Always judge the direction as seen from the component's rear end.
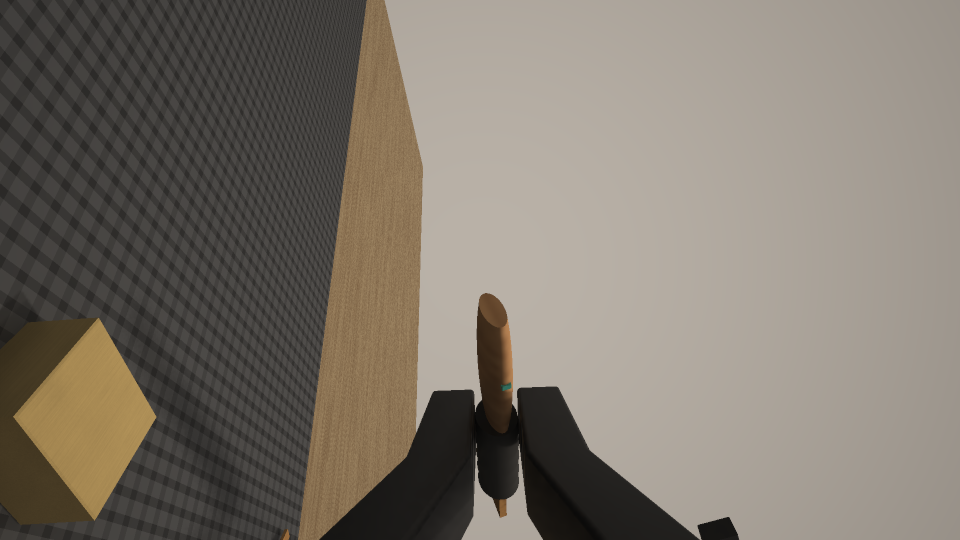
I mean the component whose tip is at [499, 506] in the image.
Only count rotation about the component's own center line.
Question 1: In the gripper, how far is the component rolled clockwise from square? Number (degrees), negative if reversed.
-18.2

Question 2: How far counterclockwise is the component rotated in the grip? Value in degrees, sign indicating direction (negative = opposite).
18.2
